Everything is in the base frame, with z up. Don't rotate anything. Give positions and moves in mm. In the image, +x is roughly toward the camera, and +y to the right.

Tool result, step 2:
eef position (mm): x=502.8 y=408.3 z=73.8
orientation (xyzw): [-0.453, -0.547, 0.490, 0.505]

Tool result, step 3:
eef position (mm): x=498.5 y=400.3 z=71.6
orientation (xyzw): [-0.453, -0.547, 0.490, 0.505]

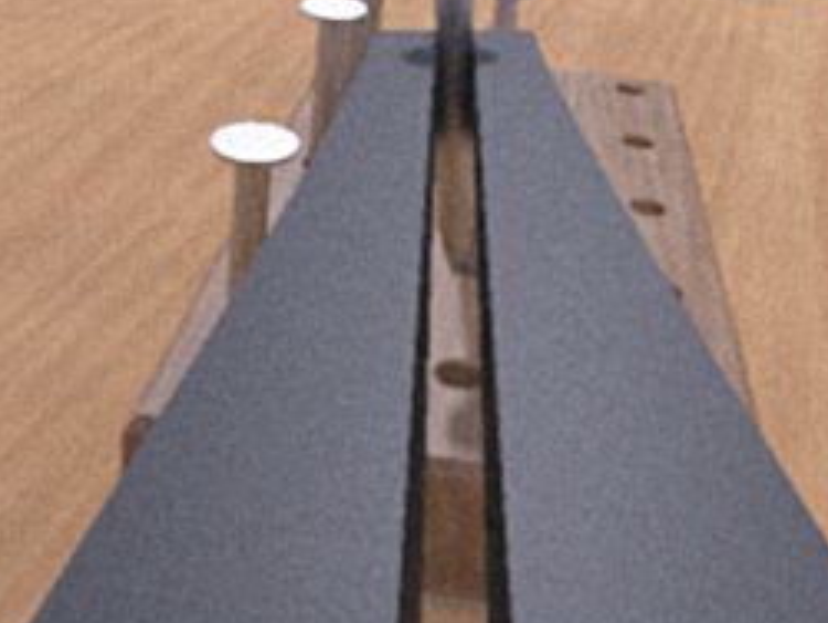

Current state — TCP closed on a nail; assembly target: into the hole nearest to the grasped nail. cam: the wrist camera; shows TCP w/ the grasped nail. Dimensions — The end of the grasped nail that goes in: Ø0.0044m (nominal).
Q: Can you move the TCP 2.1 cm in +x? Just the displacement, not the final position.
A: x=21.0 y=0.0 z=0.0
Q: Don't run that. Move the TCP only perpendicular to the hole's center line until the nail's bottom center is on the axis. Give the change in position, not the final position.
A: x=-1.9 y=2.0 z=0.0
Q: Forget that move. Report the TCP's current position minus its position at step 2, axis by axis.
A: x=-4.3 y=-8.0 z=-2.2
